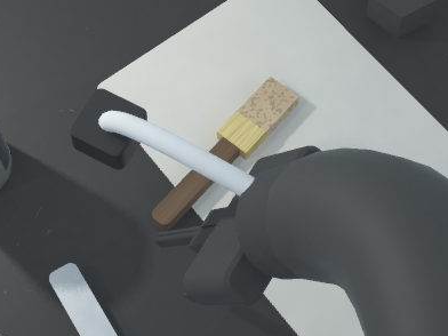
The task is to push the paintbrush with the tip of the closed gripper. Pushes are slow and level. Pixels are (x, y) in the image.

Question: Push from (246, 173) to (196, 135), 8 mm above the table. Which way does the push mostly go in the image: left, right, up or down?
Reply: left

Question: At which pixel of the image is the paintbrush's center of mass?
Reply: (230, 147)

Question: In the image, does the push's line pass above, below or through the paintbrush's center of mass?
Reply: Below it

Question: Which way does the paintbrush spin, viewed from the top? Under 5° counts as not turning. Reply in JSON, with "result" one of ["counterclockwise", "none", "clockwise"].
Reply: {"result": "clockwise"}
